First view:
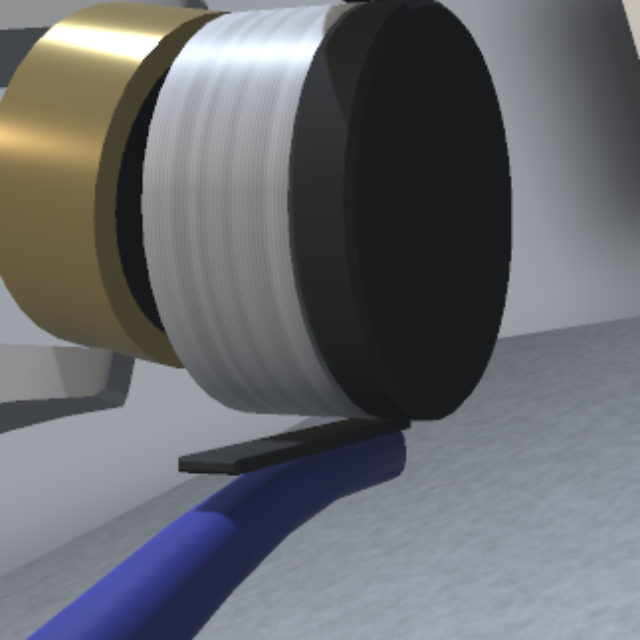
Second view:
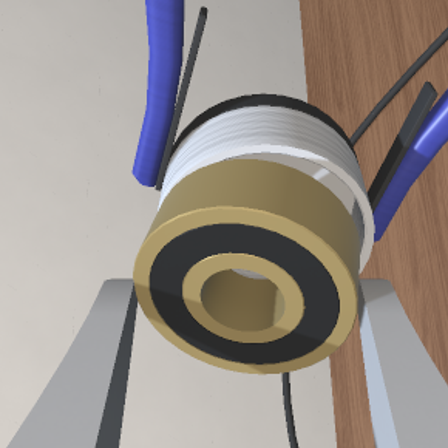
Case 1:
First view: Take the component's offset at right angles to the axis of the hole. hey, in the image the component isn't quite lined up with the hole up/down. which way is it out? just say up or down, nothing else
up
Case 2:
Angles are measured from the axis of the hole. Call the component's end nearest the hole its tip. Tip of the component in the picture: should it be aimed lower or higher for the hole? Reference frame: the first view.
higher
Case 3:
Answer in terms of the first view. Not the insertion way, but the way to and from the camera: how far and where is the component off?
1.3 mm too close to the camera
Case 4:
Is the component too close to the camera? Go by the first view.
Yes.
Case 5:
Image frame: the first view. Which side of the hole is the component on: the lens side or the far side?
the lens side
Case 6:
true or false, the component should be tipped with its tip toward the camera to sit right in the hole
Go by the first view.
false
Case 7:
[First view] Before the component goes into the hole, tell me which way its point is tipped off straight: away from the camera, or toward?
Toward
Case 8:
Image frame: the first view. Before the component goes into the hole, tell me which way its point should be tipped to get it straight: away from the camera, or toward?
Away
